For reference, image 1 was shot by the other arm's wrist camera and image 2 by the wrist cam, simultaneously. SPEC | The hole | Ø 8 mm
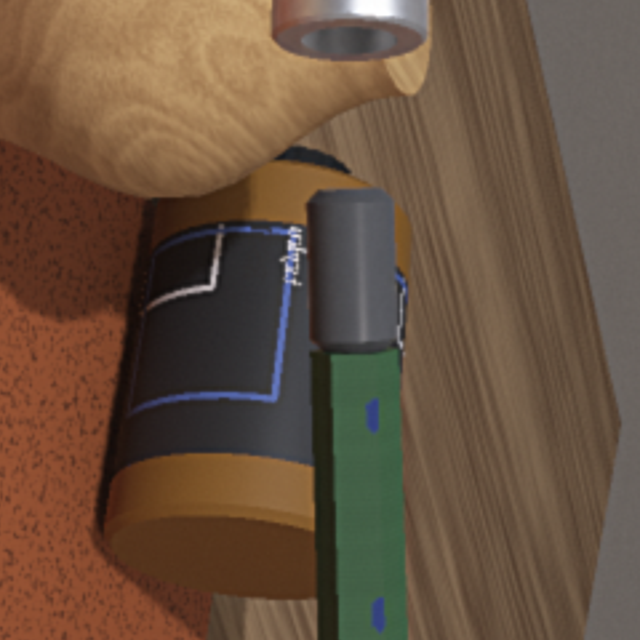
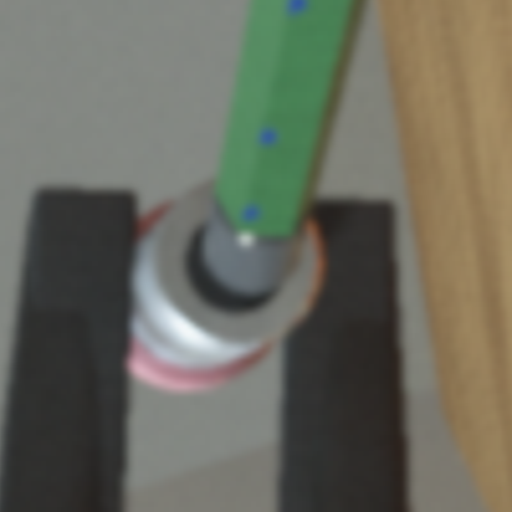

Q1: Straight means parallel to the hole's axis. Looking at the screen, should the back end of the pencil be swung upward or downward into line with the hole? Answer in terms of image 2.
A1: downward
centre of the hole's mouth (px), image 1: (349, 41)
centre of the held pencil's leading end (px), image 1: (349, 188)
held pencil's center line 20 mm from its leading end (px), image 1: (357, 441)
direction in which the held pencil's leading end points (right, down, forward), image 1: [-0.03, -0.99, 0.10]
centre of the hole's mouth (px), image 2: (236, 261)
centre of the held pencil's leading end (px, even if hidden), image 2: (252, 250)
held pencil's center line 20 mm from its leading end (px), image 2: (273, 157)
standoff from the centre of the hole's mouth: 12.4 mm
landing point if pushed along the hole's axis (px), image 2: (237, 262)
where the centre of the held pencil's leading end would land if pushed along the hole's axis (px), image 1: (349, 40)
